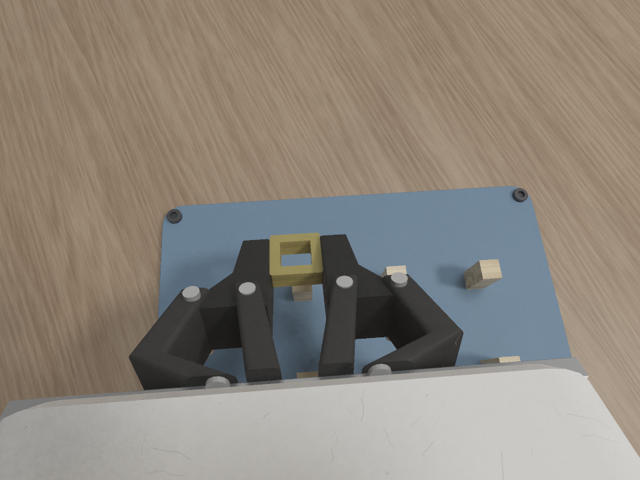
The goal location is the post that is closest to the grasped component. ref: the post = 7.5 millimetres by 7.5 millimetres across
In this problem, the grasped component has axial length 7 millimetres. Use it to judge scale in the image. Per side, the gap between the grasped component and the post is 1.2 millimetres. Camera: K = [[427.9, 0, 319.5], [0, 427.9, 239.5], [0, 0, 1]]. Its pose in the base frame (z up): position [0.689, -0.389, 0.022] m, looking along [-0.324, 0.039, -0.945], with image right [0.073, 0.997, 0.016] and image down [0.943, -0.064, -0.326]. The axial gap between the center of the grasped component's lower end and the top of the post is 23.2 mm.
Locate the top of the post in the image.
(301, 281)
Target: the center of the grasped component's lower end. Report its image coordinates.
(296, 265)
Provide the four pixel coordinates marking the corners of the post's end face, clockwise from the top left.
(291, 272), (311, 271), (312, 290), (292, 292)
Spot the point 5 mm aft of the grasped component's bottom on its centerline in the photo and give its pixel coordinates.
(295, 256)
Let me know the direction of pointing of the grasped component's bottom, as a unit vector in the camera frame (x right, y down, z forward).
[0.01, 0.65, 0.76]
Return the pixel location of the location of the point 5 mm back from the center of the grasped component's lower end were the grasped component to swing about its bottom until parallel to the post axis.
(296, 261)
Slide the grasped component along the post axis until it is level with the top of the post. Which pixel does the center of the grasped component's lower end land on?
(298, 282)
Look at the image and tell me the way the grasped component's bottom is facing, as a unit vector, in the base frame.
[0.37, -0.01, -0.93]
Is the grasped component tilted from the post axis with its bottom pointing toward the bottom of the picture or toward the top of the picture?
down
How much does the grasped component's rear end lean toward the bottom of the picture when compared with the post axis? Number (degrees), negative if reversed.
-22
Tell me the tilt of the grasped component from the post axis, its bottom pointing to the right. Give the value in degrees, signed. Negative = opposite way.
1
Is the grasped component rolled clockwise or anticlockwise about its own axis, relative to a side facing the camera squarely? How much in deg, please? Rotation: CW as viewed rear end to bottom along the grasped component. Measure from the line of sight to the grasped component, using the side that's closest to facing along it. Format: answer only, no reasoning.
1° clockwise
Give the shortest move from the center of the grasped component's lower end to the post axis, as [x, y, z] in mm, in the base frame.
[0.0, 1.2, 0.0]
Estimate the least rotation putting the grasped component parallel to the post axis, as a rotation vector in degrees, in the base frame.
[0, 22, 0]
